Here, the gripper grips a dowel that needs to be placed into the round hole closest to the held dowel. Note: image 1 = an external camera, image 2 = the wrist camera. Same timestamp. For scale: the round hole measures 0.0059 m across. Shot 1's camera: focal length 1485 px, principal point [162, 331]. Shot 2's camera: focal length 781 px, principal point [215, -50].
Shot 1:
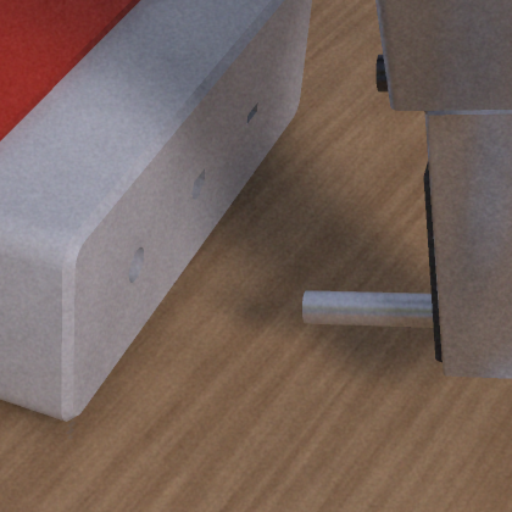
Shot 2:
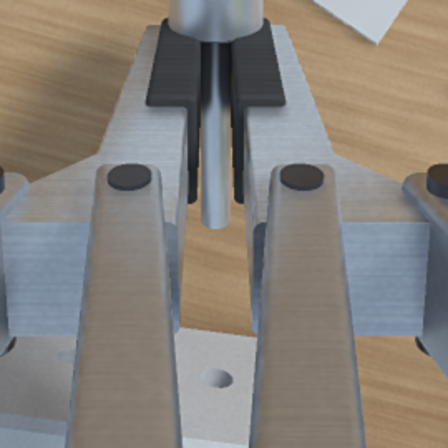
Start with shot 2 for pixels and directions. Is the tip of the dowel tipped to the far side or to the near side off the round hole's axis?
Far side
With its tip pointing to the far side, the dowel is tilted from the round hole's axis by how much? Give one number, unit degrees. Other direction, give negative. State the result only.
13
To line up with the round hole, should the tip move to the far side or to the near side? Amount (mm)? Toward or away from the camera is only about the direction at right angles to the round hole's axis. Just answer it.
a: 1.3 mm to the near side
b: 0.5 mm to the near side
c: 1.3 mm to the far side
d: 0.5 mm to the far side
a
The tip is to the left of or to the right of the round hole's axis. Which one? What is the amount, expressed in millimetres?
Left, 4.3 mm
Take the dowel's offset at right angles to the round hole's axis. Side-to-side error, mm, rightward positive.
-4.3 mm
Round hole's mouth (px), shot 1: [136, 264]
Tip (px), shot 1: [305, 307]
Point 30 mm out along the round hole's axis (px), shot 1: [315, 318]
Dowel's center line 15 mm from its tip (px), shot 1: [402, 309]
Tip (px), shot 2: [215, 220]
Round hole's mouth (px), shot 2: [216, 377]
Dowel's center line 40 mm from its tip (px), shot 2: [215, 6]
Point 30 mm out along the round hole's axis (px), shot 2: [241, 211]
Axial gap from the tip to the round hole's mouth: 27.2 mm
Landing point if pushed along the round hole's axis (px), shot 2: [193, 369]
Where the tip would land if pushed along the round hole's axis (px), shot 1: [146, 259]
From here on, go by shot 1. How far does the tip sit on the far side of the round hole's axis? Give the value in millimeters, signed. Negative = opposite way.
4.3
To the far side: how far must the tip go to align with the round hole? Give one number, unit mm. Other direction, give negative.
-4.3
